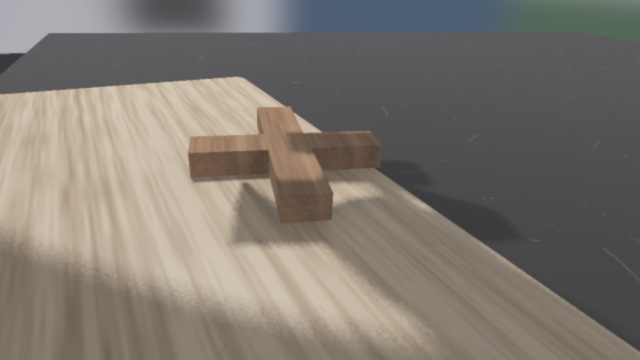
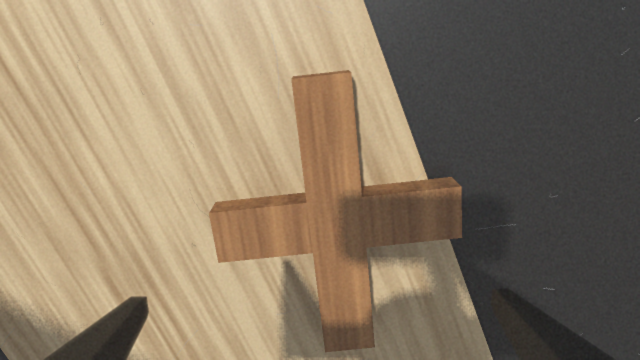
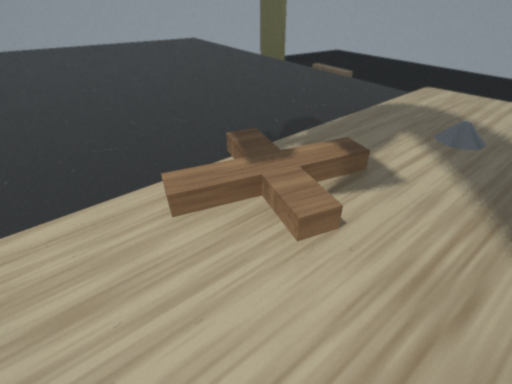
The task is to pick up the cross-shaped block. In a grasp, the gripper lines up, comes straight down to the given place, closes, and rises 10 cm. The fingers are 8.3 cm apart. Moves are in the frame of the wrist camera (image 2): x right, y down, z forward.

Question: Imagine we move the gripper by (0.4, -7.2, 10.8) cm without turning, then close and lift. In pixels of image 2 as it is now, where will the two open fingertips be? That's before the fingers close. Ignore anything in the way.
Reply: (242, 90) and (415, 87)

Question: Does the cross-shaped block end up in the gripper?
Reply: Yes

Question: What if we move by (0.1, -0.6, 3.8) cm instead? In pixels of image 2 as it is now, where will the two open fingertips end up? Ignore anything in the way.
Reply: (193, 252) and (449, 247)

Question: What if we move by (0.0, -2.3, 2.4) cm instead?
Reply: (178, 202) and (461, 196)

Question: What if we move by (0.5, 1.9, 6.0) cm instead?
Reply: (222, 311) and (445, 306)

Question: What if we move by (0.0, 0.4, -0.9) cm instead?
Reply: (132, 333) and (507, 325)

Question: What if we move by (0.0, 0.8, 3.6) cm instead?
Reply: (190, 299) and (449, 293)

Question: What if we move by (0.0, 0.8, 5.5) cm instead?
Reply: (205, 284) and (434, 279)
